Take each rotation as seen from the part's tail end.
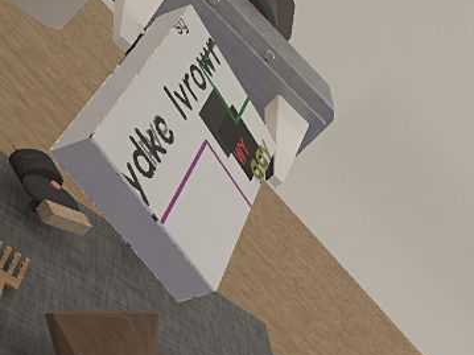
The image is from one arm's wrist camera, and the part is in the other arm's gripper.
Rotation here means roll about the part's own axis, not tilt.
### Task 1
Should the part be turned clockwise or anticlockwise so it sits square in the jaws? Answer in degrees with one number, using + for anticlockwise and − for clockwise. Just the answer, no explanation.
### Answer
-18
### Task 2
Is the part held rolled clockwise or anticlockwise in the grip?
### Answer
Anticlockwise
